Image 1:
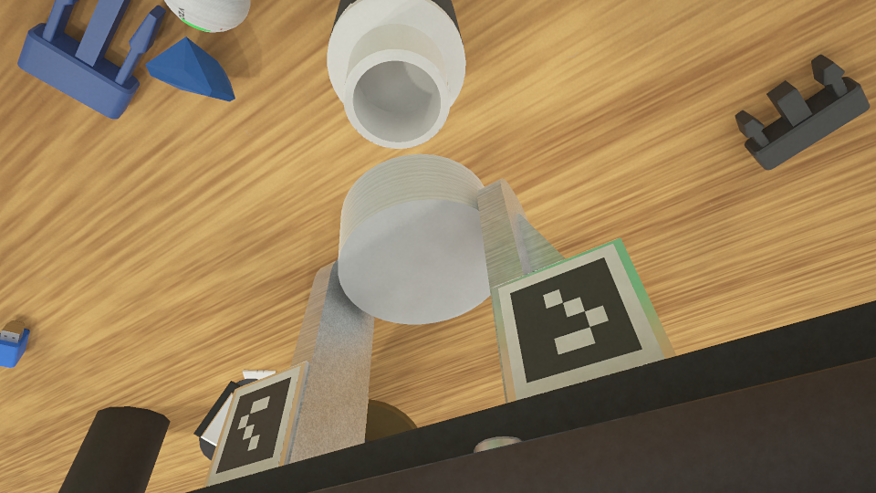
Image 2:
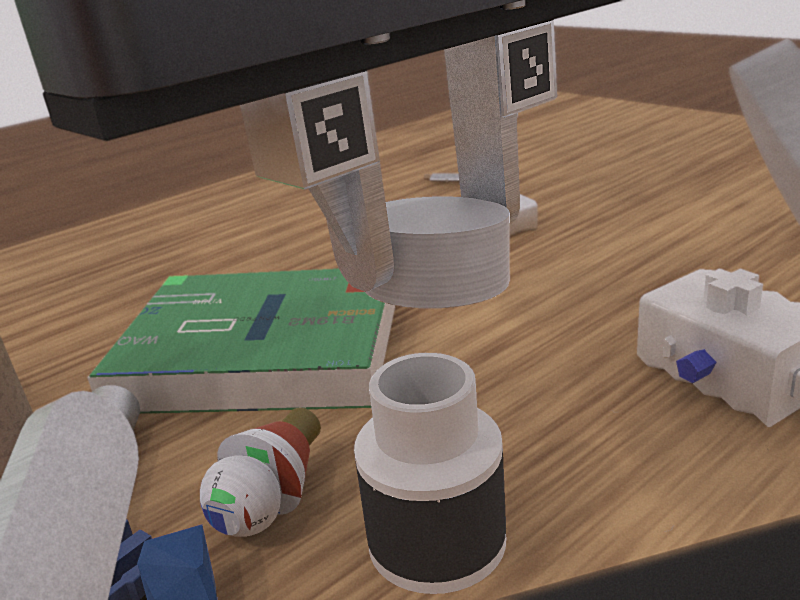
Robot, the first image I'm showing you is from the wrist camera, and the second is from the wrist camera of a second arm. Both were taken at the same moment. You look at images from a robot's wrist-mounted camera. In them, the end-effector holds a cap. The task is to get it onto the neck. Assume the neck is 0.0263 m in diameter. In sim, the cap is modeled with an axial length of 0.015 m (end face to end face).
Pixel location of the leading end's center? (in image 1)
x=417, y=220
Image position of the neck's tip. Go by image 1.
x=397, y=104
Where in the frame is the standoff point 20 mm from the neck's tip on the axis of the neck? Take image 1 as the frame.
x=397, y=152
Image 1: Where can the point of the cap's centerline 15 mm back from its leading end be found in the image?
x=424, y=268
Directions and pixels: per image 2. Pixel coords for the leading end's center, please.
x=435, y=282
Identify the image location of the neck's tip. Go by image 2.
x=421, y=379
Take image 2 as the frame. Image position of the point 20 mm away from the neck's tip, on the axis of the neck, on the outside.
x=414, y=307
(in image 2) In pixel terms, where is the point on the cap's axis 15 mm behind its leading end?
x=433, y=215
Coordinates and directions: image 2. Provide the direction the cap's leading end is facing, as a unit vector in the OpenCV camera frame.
[0.04, 0.94, 0.34]
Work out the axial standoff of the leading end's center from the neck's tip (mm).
30.6 mm
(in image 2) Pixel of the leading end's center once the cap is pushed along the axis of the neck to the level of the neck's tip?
x=444, y=399
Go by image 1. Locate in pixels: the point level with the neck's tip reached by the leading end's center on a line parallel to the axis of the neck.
x=413, y=140
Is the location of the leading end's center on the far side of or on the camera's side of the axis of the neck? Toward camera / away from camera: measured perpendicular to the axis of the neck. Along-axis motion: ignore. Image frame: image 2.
camera's side
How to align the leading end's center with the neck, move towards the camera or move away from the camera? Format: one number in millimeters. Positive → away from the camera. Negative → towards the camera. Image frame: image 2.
9.6
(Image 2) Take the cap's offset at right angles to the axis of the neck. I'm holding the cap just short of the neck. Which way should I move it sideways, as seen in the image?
Left.
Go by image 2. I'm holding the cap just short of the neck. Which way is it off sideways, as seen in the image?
Right.
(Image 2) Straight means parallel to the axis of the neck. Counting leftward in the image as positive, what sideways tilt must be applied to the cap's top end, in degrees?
3°
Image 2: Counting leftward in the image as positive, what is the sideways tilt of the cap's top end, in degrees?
-3°
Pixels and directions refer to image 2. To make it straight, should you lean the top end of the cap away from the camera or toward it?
toward
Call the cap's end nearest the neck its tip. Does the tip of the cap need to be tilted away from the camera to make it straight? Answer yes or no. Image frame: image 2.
yes
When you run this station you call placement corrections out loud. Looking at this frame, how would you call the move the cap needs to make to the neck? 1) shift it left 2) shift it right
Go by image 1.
1
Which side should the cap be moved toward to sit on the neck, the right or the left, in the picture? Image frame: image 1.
left
